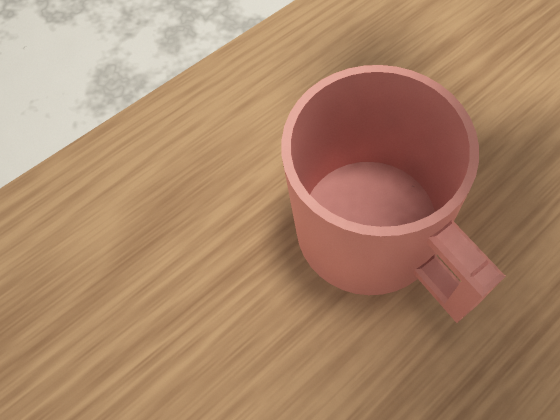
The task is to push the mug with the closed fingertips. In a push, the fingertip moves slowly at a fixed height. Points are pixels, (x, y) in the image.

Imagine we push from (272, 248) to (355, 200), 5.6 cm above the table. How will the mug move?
It slides along with almost no turn.
